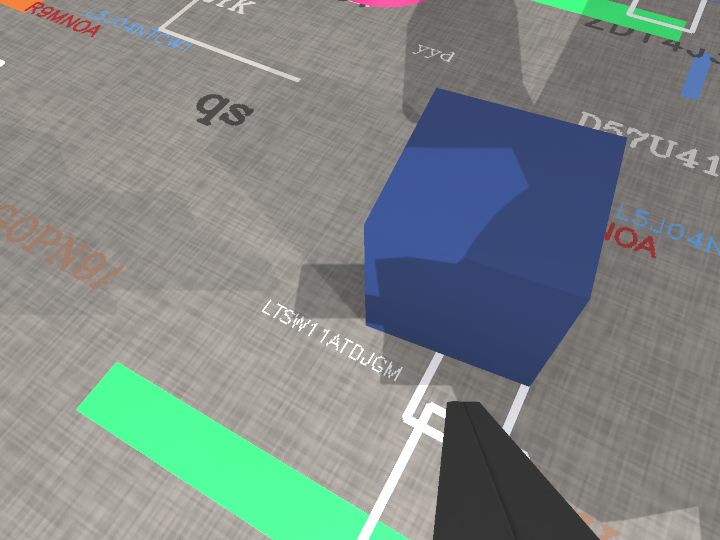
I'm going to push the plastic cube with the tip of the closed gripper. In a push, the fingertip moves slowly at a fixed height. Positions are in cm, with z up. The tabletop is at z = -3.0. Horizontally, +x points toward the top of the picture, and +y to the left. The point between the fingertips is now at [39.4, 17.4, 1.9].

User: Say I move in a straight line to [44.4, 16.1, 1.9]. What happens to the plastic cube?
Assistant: It slides along with almost no turn.

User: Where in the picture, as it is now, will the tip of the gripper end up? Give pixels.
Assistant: [494, 226]

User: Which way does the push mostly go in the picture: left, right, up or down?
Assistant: up

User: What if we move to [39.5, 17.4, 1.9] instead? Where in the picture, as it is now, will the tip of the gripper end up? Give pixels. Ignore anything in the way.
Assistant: [460, 406]

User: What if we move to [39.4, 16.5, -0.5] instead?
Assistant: [484, 443]

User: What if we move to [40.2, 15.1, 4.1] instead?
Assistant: [598, 330]

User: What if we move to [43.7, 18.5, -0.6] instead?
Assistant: [399, 294]

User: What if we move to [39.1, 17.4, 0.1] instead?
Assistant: [451, 448]

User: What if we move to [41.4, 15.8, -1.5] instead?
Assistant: [495, 382]
